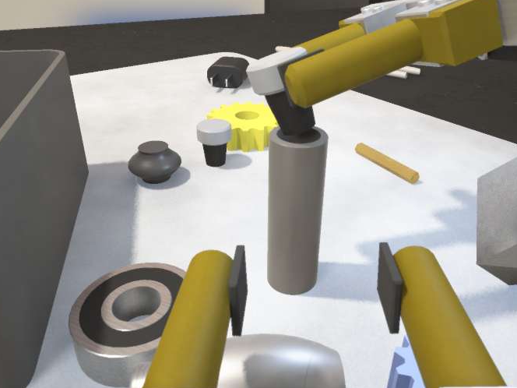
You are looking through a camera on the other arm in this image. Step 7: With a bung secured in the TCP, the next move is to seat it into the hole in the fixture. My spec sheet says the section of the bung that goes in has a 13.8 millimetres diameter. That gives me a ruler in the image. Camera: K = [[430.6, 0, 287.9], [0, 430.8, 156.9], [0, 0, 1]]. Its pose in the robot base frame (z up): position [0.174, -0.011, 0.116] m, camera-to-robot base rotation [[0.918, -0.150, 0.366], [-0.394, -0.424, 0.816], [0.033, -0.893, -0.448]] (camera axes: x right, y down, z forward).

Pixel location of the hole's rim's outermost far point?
[299, 125]
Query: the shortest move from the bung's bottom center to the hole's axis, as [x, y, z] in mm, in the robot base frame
[-0.1, 0.0, 0.0]
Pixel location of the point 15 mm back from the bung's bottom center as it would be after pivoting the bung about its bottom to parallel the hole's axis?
[301, 83]
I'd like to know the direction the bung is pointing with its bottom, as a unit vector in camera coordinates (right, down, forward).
[0.32, 0.88, 0.34]
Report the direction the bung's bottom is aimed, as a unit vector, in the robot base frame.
[0.29, -0.22, -0.93]
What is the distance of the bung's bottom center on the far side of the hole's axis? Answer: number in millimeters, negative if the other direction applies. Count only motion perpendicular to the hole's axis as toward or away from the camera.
0.0
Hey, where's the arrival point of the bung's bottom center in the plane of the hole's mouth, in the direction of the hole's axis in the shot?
[298, 134]
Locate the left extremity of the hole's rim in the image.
[276, 133]
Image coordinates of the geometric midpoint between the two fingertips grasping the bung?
[275, 83]
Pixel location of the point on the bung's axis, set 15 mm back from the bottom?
[284, 84]
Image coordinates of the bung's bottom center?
[299, 128]
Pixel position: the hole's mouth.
[298, 134]
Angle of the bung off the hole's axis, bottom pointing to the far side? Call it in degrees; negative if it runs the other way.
-5
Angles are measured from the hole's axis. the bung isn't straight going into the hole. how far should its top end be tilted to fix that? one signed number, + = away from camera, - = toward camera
-5°
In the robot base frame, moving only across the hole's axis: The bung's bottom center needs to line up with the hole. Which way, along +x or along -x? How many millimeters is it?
0.1 mm -x
